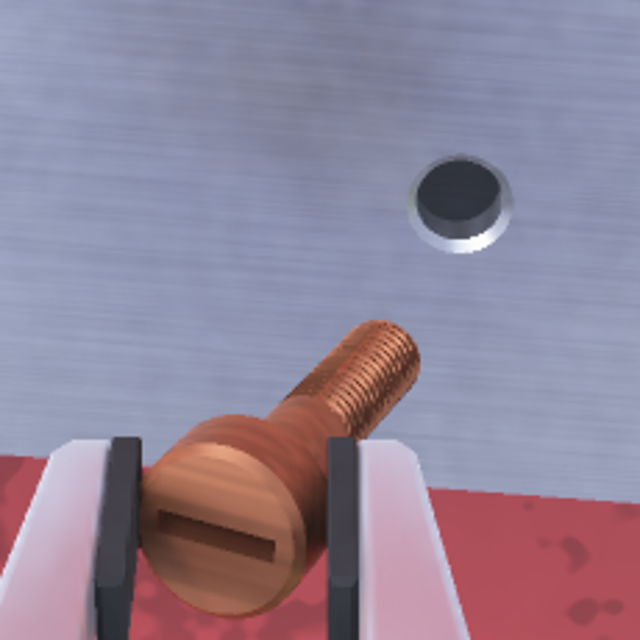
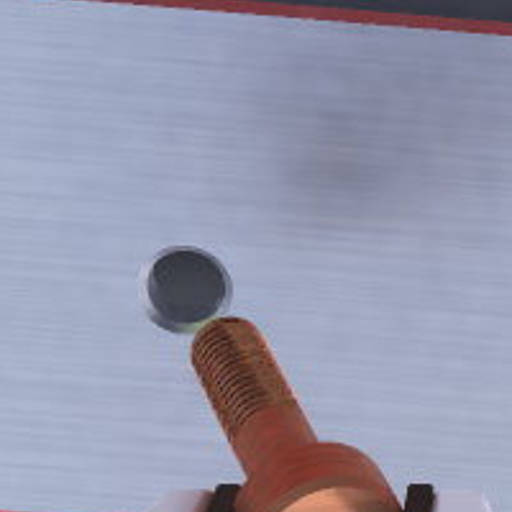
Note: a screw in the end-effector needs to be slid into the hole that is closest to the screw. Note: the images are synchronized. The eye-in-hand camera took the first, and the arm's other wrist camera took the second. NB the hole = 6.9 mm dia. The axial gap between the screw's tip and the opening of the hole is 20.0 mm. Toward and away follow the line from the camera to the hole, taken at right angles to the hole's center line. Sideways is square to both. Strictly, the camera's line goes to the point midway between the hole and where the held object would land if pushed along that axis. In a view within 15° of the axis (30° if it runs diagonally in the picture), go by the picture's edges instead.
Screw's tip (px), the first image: (383, 357)
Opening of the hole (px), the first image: (460, 204)
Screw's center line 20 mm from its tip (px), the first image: (280, 466)
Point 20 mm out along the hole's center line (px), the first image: (473, 319)
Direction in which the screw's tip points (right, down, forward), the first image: [0.35, -0.21, 0.91]
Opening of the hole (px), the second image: (184, 290)
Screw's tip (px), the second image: (226, 348)
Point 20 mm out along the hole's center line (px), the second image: (146, 383)
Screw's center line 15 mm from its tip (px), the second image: (273, 440)
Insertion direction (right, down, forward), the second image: [0.00, -0.31, 0.95]
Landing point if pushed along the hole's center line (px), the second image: (256, 258)
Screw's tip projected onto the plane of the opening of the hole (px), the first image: (378, 238)
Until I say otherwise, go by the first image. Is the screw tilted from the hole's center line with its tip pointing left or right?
Right
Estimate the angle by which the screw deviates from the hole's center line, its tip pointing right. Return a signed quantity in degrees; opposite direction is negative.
20.0
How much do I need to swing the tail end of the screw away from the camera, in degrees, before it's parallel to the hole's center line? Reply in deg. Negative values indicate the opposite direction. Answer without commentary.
7.5
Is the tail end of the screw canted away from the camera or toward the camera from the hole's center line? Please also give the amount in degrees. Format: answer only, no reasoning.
7.5° toward
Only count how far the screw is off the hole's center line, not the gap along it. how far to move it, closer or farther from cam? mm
closer, 2 mm
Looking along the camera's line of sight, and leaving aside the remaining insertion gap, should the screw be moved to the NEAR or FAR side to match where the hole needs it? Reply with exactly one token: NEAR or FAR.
NEAR
